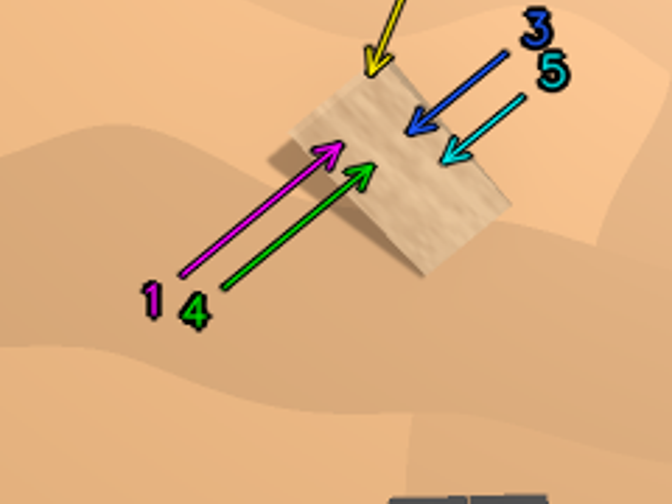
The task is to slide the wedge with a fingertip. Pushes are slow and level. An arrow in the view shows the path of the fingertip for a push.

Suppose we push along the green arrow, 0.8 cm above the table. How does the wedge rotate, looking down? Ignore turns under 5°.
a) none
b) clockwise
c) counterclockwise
a
